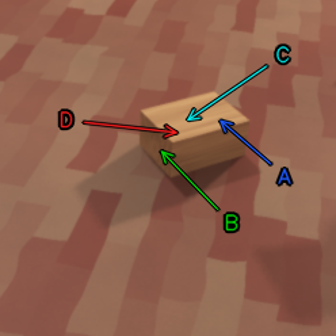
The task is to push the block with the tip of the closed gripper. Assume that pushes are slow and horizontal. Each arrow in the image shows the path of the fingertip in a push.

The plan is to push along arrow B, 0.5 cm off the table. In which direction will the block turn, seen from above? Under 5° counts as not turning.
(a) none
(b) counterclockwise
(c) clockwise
c
